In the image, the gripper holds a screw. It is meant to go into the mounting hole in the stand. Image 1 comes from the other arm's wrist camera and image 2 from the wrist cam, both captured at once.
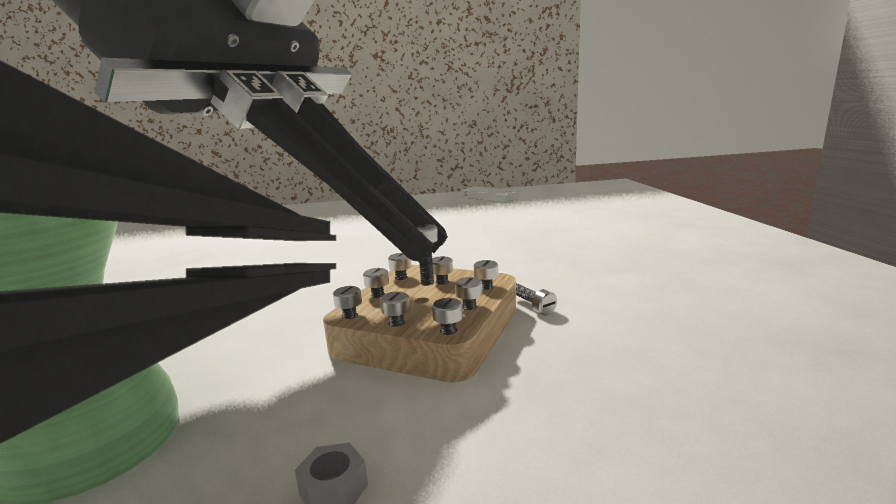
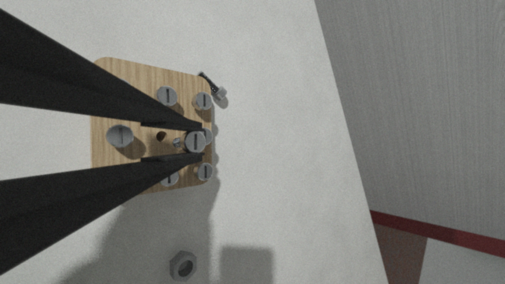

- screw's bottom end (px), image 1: (427, 283)
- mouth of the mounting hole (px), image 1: (421, 300)
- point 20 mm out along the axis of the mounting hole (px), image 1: (418, 257)
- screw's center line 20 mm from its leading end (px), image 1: (423, 238)
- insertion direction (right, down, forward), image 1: [0.06, 0.95, 0.31]
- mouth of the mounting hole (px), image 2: (162, 136)
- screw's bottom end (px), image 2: (177, 142)
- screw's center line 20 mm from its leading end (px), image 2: (191, 142)
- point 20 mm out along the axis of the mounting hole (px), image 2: (174, 135)
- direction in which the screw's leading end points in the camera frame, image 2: [-0.64, 0.02, 0.76]
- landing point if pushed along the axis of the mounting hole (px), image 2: (171, 142)
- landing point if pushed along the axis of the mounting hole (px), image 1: (429, 305)
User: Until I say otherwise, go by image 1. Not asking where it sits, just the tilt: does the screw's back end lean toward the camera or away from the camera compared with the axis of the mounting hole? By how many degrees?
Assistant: away, 1°
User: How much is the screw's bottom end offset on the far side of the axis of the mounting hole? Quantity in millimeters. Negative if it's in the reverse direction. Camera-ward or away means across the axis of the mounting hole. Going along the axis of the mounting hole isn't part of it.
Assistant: -5.9
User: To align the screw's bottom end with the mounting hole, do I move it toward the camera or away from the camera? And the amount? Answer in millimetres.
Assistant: away, 5.9 mm
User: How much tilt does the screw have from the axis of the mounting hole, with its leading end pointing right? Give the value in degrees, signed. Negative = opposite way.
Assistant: 0
